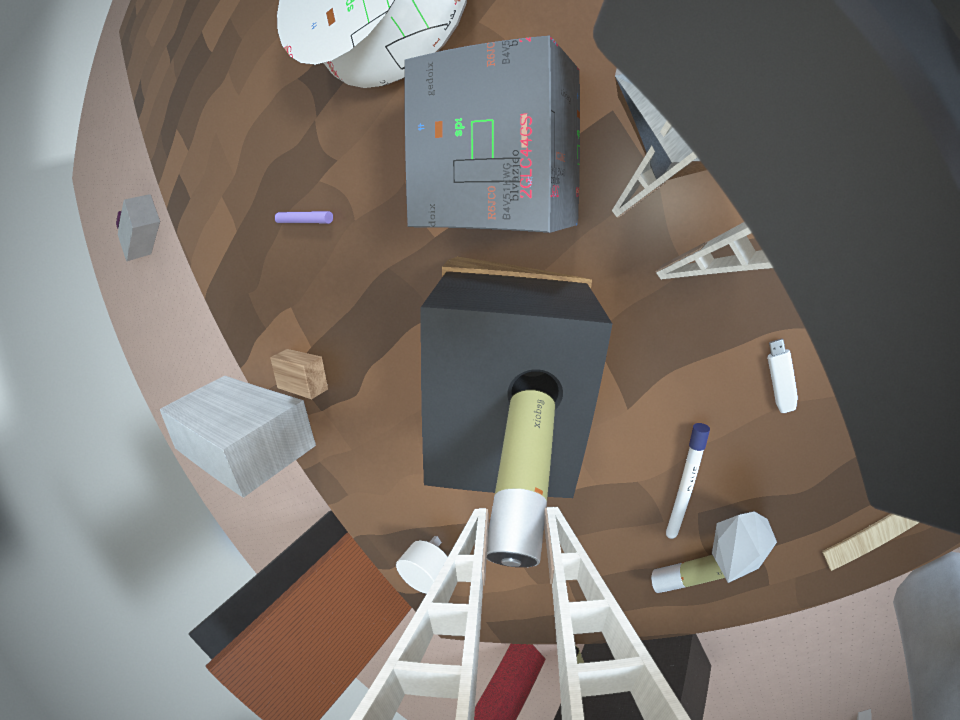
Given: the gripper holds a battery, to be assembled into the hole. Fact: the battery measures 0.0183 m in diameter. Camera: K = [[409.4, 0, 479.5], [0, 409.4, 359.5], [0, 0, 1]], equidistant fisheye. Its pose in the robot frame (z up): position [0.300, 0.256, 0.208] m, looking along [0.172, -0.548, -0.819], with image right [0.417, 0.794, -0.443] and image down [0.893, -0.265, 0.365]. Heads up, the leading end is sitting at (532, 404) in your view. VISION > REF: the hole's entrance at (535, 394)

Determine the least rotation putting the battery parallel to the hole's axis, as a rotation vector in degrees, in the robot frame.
[-14, -15, 8]
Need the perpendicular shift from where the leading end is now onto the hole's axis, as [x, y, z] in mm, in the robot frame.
[-1.9, 2.1, -0.3]
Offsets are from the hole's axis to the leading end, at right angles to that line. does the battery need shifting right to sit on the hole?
yes
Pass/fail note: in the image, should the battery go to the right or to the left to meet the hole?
To the right
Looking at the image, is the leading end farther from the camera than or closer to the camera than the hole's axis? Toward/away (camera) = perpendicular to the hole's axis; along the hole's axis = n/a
Farther
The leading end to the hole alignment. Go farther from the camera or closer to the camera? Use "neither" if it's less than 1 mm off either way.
Closer
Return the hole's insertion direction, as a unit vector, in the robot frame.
[-0.19, -0.31, -0.93]
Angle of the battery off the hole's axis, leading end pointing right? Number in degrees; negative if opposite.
8
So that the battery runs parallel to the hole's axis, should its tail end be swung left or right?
Right
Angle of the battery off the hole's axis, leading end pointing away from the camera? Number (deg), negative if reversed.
-20
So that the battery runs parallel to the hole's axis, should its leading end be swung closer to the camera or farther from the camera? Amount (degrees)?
Farther, 20 deg
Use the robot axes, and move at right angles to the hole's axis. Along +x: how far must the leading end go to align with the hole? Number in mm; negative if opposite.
-1.9
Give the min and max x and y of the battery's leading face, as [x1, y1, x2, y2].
[510, 389, 555, 417]
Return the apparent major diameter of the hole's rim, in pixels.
48 px
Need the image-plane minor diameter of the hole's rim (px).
41 px
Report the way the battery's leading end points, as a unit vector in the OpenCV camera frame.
[0.17, -0.72, 0.68]
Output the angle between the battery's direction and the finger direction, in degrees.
28 deg
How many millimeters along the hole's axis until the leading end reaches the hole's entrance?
3.3 mm
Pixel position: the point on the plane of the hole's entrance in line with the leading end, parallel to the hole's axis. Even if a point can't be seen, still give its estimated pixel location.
(532, 400)
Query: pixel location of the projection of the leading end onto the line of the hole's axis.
(535, 398)
